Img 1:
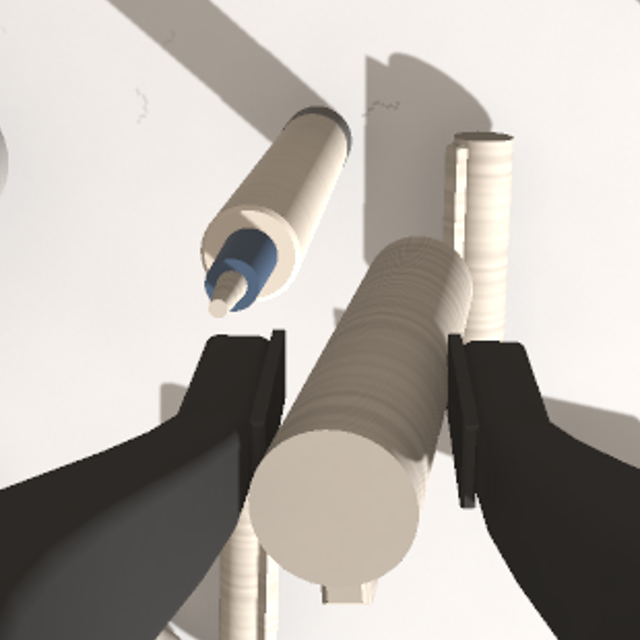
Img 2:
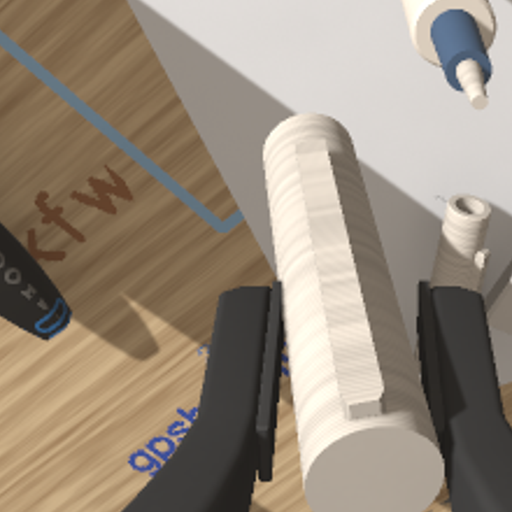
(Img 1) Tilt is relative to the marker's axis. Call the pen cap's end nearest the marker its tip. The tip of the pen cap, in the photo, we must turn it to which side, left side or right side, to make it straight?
left
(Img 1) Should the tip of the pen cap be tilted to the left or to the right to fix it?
The tip should be tilted to the left.
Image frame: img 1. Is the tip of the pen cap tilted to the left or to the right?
The tip is tilted to the right.
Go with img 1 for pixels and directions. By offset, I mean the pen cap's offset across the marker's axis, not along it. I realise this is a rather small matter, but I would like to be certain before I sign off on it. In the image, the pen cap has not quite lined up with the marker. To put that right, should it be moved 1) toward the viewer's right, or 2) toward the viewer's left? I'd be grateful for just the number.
2
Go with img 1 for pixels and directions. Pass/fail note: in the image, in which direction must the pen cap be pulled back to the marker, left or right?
Left
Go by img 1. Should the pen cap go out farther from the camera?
Yes
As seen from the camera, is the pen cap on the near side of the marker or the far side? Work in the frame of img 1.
near
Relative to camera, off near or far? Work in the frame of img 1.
Near
